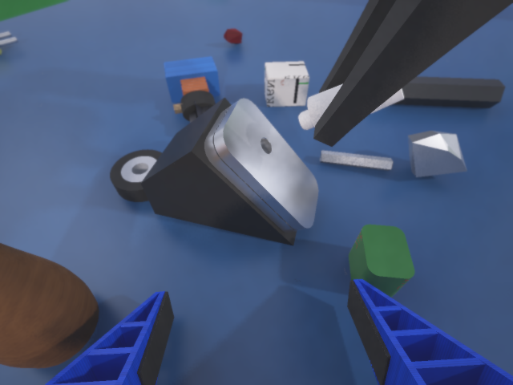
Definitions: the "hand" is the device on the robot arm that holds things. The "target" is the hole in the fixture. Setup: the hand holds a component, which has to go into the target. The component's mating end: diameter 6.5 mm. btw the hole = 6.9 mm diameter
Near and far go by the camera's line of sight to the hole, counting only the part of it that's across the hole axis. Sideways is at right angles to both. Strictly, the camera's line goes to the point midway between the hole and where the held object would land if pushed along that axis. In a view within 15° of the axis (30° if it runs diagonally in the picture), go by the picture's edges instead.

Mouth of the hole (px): (266, 145)
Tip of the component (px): (302, 122)
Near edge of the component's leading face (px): (299, 123)
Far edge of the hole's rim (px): (270, 143)
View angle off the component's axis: 70 degrees
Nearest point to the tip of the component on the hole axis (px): (305, 126)
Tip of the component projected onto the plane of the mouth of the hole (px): (263, 142)
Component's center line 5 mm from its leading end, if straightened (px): (314, 115)
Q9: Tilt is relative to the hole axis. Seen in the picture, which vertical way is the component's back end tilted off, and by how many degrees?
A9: Down, 5°
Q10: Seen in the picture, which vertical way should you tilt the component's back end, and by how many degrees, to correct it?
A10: Up, 5°
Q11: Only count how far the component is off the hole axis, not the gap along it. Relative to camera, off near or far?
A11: Near
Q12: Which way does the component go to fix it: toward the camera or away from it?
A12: Away from the camera, 1 mm.
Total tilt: 7 degrees
